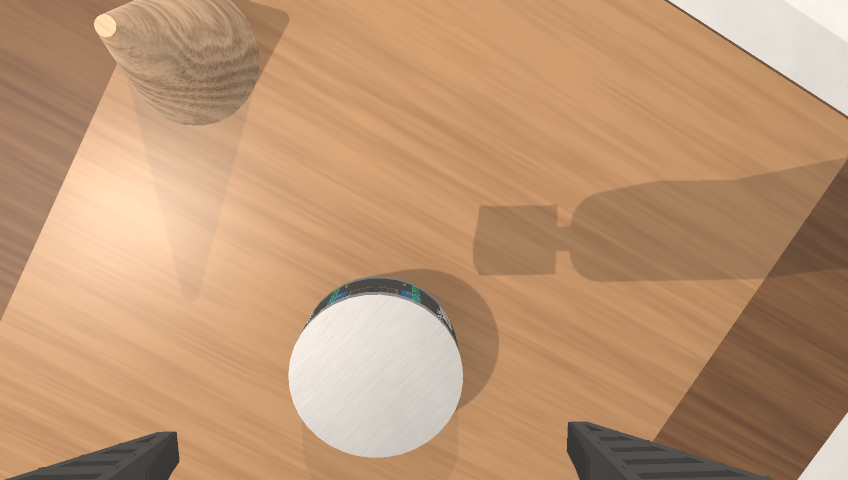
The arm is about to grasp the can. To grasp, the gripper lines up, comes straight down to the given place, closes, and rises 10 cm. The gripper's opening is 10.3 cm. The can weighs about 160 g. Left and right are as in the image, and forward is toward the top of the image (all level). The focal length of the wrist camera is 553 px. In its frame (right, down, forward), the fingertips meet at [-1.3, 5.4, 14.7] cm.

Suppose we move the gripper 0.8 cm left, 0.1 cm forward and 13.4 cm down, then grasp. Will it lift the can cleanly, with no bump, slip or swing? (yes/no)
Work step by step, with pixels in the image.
Open fingertips: [270, 296] and [476, 292]
Their height above the table: 2.0 cm
Way in: clear.
The fingers overlap it by 1.5 cm from their tips.
They meet a corner or a slope.
That's too steep for friction to hold.
Answer: no
